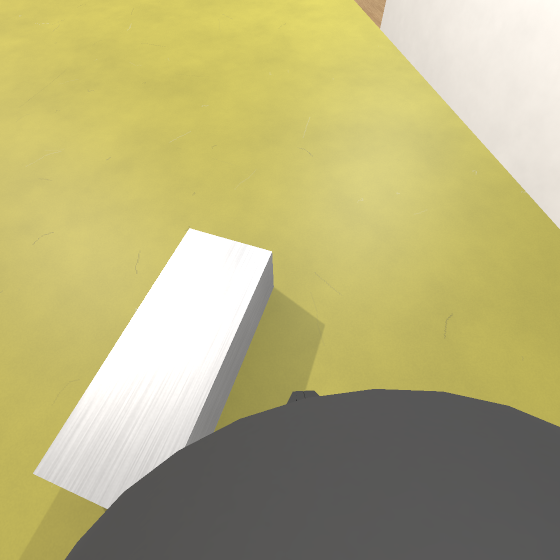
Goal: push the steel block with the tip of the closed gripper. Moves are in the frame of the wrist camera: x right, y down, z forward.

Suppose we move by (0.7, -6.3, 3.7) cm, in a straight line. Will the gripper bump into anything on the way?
No.

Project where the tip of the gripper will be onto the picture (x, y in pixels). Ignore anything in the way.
(311, 252)
